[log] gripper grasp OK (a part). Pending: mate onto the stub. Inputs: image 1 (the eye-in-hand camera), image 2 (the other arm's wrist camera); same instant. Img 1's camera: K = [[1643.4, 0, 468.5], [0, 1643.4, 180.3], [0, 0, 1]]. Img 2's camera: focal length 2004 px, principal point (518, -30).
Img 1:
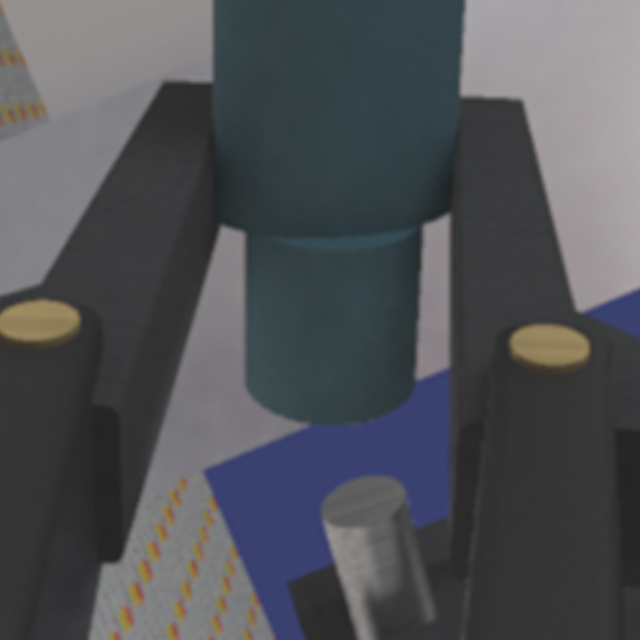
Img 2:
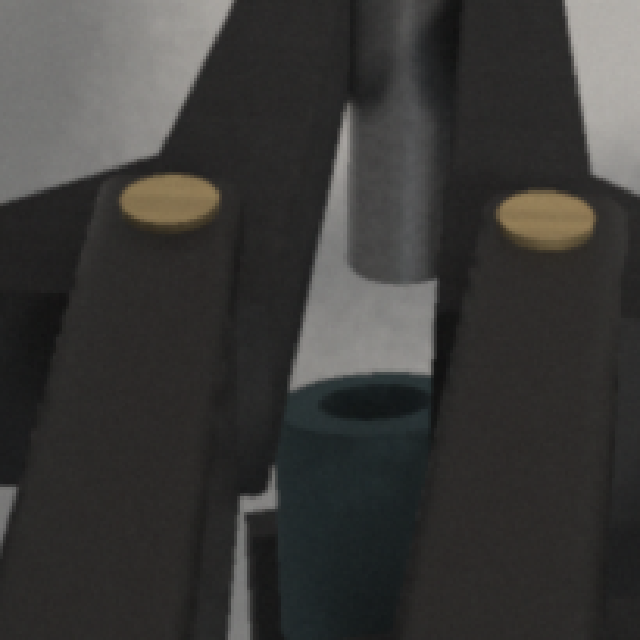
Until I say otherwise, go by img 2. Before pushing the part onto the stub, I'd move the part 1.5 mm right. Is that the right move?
No. Tilt the part's back end 4° left and 15° farther from the camera, pivoting on its leading end. Then make that move, and slide it straight on.
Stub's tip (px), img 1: (363, 501)
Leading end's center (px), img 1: (330, 380)
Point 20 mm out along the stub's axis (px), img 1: (308, 302)
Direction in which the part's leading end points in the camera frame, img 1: [-0.06, 0.91, 0.41]
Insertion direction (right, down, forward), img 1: [0.20, 0.90, 0.40]
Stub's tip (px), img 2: (400, 258)
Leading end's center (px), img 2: (375, 401)
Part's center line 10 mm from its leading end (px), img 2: (380, 537)
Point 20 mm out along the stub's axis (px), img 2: (393, 502)
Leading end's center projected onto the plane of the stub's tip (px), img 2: (378, 257)
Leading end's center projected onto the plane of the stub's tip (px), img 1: (361, 492)
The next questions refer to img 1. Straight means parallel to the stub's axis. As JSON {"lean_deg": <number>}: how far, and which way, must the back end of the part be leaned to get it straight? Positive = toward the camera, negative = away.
{"lean_deg": -4}
